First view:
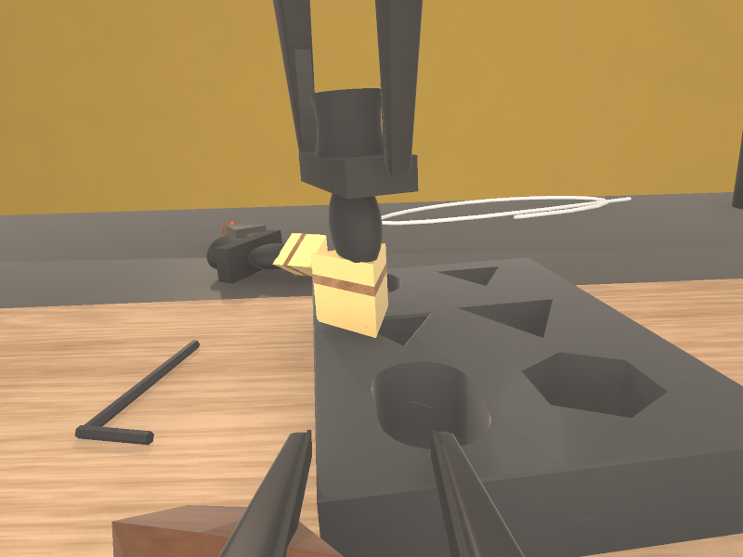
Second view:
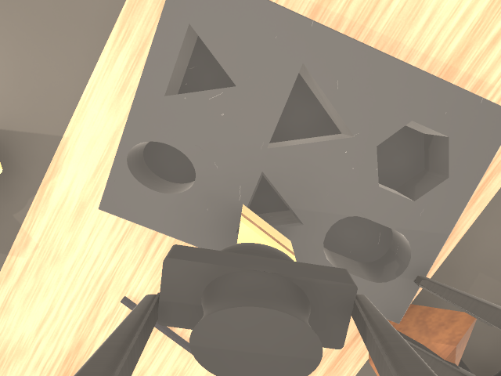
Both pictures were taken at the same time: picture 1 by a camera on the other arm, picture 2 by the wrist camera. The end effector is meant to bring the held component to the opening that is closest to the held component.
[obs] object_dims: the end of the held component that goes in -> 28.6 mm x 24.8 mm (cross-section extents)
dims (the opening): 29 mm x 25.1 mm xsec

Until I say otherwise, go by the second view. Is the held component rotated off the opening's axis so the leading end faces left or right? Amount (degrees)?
0°
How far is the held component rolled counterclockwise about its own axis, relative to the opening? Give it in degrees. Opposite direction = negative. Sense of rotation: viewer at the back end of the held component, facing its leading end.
14
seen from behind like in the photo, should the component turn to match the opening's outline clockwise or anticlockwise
clockwise
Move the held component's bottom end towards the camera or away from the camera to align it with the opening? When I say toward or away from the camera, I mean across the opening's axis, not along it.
towards
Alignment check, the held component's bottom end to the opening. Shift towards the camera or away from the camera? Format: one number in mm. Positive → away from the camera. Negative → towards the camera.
-11
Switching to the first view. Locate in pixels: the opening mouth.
(395, 325)
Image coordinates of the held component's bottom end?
(360, 322)
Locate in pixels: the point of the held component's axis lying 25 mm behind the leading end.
(356, 256)
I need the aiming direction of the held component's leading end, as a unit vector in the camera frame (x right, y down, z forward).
[0.05, 0.95, 0.30]
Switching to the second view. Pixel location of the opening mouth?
(267, 210)
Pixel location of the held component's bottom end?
(255, 234)
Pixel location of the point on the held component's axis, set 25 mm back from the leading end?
(256, 257)
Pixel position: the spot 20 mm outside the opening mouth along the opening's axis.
(268, 224)
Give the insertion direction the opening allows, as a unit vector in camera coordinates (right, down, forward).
[0.00, -0.22, 0.97]
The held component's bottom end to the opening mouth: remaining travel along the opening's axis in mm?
2 mm
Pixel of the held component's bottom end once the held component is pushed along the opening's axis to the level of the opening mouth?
(255, 233)
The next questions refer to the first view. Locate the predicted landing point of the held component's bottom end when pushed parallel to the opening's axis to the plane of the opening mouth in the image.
(361, 327)
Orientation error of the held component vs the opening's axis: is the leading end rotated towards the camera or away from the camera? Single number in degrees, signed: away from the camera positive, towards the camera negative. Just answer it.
0
